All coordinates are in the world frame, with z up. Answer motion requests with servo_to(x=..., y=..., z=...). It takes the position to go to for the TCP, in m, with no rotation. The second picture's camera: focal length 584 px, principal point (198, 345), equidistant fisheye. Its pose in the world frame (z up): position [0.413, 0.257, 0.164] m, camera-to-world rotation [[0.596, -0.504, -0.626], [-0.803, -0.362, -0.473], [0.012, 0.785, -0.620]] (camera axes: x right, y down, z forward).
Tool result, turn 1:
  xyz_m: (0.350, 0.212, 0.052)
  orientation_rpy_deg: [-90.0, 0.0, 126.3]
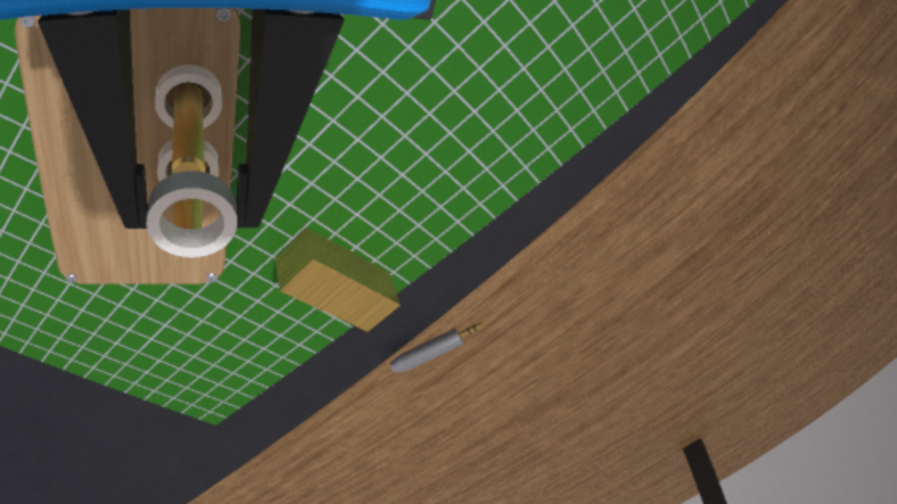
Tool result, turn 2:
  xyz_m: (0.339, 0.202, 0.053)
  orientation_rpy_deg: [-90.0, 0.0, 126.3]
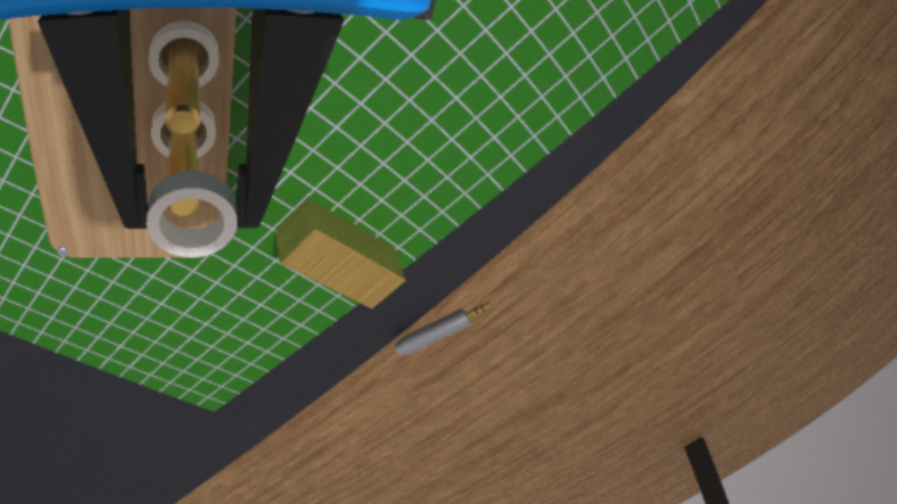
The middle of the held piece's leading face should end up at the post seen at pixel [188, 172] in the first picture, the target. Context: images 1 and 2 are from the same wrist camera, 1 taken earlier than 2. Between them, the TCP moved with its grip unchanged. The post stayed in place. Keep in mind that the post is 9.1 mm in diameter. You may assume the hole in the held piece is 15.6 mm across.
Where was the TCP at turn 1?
(0.350, 0.212, 0.052)
